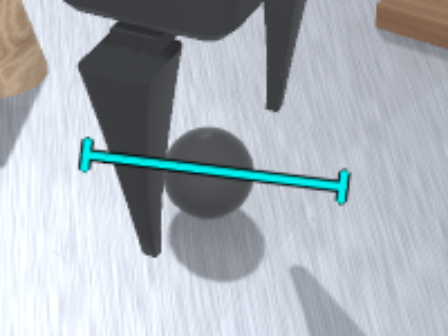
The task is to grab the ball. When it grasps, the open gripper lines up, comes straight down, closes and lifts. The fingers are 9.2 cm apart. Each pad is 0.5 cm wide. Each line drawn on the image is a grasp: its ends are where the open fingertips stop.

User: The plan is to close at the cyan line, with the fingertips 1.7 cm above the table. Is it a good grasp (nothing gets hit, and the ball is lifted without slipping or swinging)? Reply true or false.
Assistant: true
